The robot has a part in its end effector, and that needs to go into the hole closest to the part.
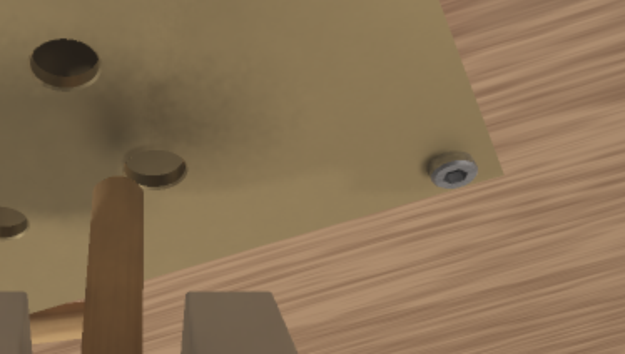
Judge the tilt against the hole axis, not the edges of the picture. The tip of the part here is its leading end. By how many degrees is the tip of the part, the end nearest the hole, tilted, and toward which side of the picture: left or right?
3° to the right
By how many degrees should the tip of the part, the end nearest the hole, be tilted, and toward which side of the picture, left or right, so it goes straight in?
3° to the left
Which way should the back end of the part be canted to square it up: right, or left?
It should be canted right.
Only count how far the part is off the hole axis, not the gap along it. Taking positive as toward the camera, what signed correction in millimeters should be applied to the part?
-1 mm
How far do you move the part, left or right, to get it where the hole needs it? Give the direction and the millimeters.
5 mm right
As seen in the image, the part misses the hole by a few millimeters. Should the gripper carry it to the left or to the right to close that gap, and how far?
To the right, 5 mm
